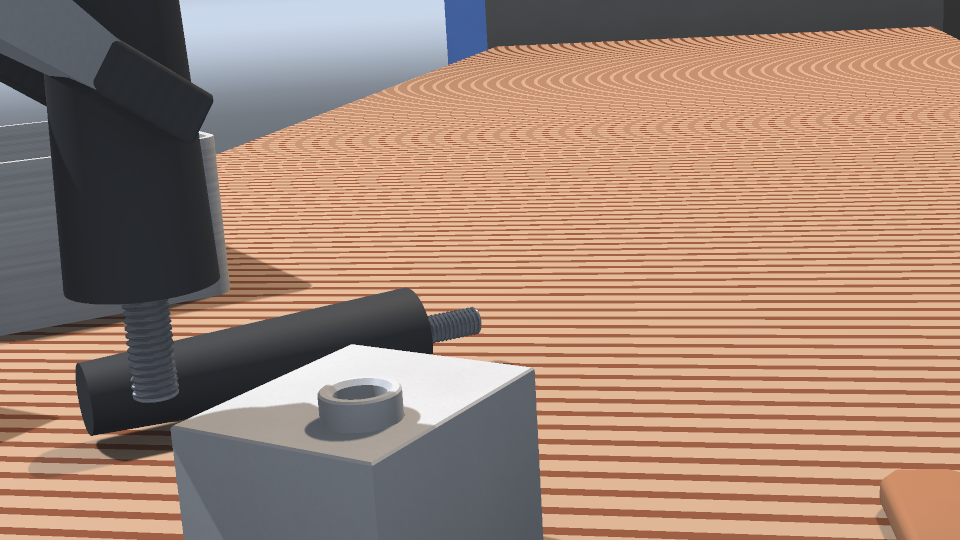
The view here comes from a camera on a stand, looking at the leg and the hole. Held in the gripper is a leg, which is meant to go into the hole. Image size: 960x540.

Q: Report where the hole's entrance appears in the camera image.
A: [359, 388]
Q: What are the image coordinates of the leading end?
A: [156, 395]
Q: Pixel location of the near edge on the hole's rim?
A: [362, 397]
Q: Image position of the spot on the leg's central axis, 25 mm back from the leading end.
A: [139, 252]
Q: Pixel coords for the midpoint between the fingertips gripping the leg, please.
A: [145, 113]
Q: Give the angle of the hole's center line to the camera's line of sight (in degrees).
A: 72
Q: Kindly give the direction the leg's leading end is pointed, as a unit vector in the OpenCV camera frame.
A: [0.05, 0.97, 0.24]
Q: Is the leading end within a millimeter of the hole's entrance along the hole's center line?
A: yes
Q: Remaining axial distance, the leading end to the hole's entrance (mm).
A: 0.2 mm
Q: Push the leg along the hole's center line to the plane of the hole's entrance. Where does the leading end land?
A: [156, 396]
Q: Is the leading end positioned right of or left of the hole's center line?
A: left
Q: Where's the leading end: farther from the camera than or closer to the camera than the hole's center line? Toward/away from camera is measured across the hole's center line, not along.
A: farther
